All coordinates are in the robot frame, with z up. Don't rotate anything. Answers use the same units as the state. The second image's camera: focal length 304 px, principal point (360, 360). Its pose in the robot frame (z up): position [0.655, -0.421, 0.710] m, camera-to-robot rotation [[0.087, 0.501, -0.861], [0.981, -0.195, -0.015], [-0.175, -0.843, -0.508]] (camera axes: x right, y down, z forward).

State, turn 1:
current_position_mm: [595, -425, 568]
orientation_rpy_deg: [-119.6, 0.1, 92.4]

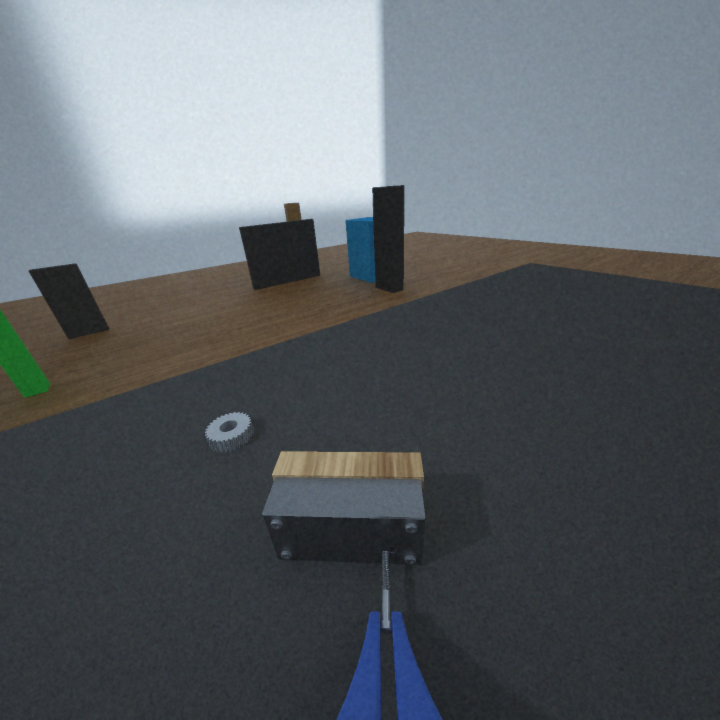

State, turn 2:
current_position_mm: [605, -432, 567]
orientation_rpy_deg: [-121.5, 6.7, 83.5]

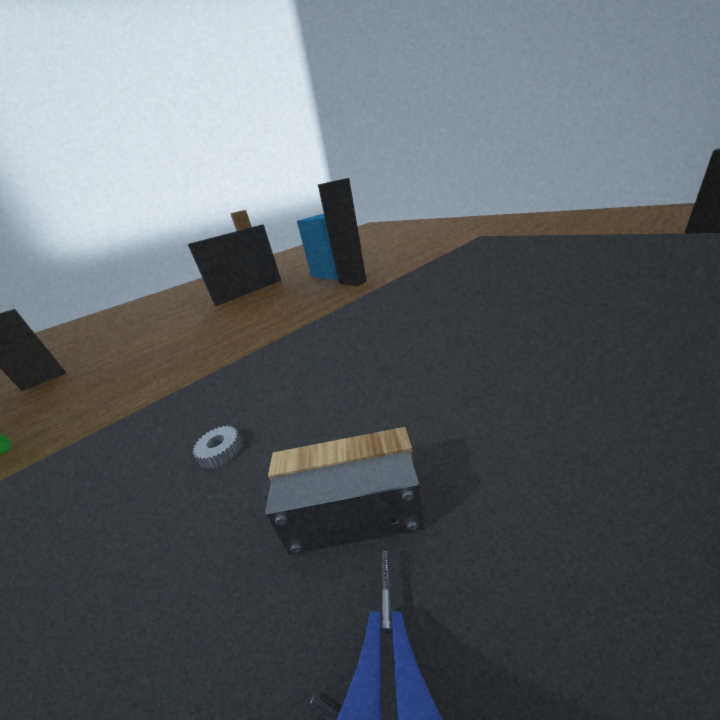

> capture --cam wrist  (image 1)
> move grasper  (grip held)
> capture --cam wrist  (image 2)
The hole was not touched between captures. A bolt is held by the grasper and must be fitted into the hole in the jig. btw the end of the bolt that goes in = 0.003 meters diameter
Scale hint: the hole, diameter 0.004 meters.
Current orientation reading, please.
[-121.5, 6.7, 83.5]
